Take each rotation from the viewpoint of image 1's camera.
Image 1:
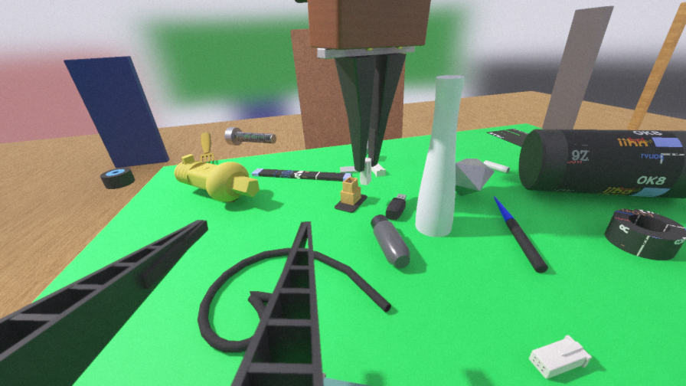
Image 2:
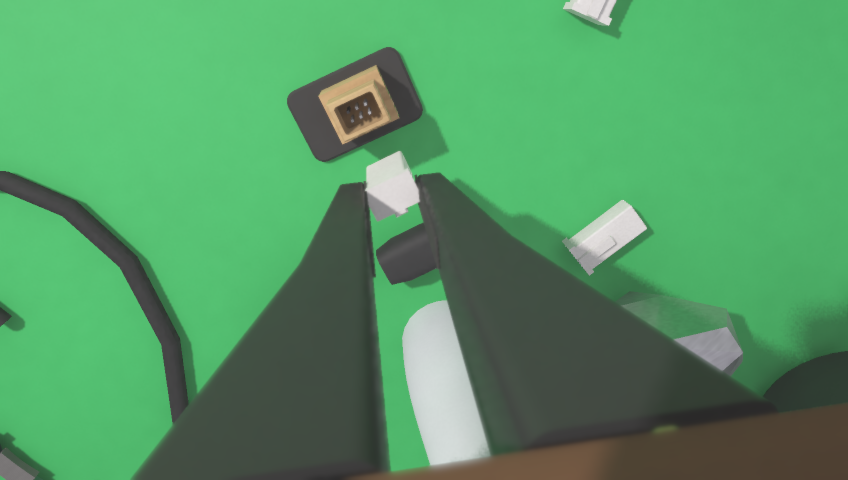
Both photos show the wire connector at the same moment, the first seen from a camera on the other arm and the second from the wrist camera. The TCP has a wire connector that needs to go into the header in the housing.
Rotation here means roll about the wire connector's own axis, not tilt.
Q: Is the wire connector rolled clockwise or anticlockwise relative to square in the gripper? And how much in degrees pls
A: anticlockwise, 20 deg
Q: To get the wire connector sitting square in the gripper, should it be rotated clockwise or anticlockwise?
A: clockwise
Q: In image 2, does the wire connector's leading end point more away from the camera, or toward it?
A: away
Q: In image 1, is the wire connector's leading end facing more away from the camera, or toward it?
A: away
